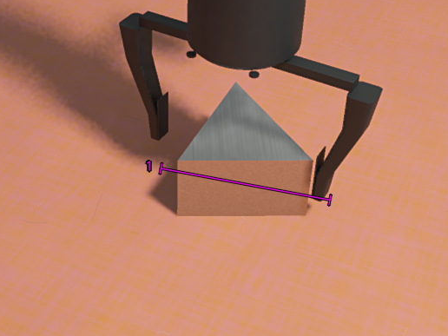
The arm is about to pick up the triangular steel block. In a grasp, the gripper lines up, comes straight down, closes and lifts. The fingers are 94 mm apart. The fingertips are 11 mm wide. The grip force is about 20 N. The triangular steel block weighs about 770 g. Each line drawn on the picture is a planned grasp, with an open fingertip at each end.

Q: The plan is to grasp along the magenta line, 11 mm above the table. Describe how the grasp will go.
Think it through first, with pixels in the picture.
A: Open fingertips: (160, 168) and (329, 200)
Way in: clear.
The fingers overlap it by 27 mm from their tips.
Width at the pads: 63 mm
Once gripped, the pads press on it about 5° from head-on.
Weight: about 770 g
Center of mass: (240, 159), 15 mm horizontally from the middle of where it's gripped
The pads can hold that.
Answer: It's held firmly, and lifts cleanly.
